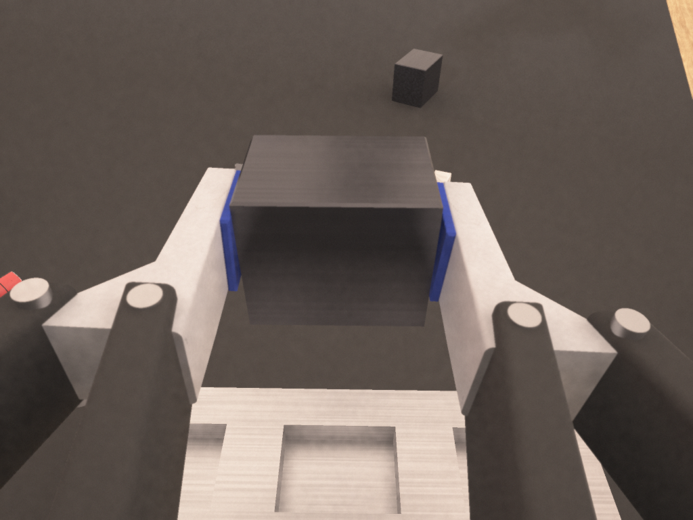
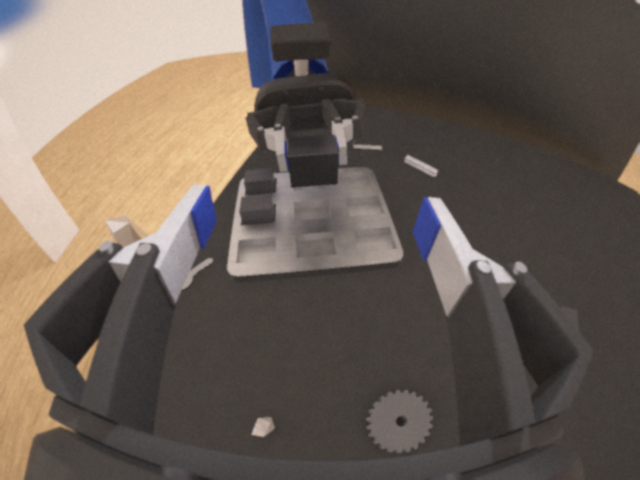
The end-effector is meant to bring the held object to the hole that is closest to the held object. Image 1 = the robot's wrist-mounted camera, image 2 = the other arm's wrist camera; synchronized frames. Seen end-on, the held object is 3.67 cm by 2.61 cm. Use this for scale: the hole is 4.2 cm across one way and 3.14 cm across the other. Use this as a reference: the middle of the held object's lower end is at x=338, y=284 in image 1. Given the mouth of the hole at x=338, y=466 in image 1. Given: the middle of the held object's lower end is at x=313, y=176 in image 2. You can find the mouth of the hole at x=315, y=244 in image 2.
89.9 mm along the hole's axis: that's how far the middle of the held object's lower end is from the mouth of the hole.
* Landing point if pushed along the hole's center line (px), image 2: x=316, y=245
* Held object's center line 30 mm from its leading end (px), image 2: x=311, y=145
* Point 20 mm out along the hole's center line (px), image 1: x=338, y=439
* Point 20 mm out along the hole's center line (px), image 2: x=315, y=231
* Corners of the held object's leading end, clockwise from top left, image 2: x=290, y=168, x=332, y=165, x=337, y=184, x=291, y=188
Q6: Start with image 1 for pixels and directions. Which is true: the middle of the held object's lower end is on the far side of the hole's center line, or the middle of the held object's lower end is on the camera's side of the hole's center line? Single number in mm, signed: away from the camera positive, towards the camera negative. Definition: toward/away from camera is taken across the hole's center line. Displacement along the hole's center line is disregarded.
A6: +1.8
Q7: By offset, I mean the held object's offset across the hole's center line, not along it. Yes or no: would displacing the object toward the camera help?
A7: Yes
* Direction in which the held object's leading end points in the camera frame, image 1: [0.00, 0.75, 0.66]
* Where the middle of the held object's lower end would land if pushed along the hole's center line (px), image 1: x=338, y=461
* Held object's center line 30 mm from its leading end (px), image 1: x=337, y=170
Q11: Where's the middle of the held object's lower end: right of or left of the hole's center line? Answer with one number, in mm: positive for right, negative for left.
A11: -0.1
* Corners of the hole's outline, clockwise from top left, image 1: x=283, y=424, x=395, y=426, x=401, y=514, x=274, y=512
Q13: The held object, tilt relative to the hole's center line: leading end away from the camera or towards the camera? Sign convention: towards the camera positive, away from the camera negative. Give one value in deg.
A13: +3
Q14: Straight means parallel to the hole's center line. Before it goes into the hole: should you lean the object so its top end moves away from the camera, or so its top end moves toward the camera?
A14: toward
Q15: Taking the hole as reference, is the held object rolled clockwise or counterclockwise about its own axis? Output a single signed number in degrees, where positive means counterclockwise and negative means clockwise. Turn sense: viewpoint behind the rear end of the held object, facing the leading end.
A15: 0
